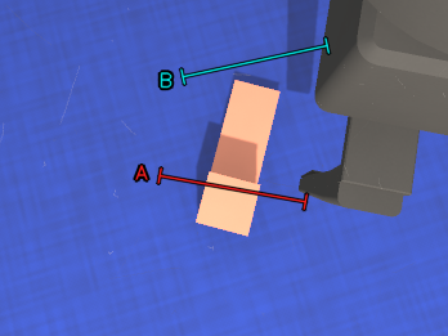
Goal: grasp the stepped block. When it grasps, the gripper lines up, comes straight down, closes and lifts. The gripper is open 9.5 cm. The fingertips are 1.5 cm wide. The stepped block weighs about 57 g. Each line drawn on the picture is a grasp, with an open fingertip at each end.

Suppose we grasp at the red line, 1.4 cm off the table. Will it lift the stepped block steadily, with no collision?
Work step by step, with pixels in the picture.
Open fingertips: (159, 175) and (305, 201)
Way in: clear.
The fingers overlap it by 3.1 cm from their tips.
Width at the pads: 3.1 cm
Once gripped, the pads press on it head-on.
Weight: about 57 g
Center of mass: (233, 180), 0.4 cm horizontally from the middle of where it's gripped
The pads can hold that.
Answer: Yes
